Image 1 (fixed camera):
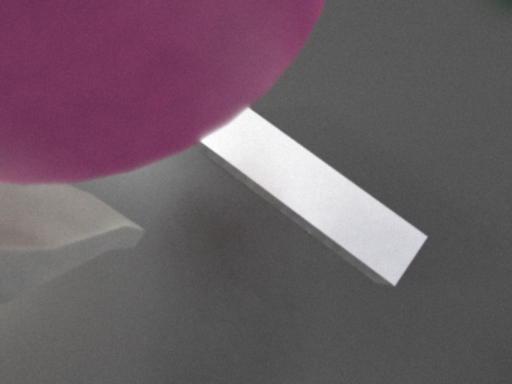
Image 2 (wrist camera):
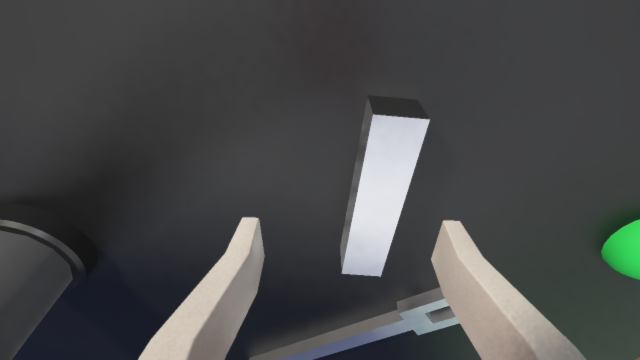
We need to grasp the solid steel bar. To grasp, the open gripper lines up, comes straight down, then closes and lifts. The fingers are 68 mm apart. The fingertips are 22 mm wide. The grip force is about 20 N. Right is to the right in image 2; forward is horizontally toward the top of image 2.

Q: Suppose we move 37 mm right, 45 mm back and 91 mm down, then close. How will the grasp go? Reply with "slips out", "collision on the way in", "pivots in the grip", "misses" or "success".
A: success

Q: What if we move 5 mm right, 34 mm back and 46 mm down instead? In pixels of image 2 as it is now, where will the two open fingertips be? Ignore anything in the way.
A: [289, 221] and [409, 222]

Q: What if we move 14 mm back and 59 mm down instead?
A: [281, 179] and [402, 181]

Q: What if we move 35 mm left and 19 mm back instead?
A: [184, 267] and [344, 270]

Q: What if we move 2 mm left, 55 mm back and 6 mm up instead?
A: [269, 327] and [411, 330]
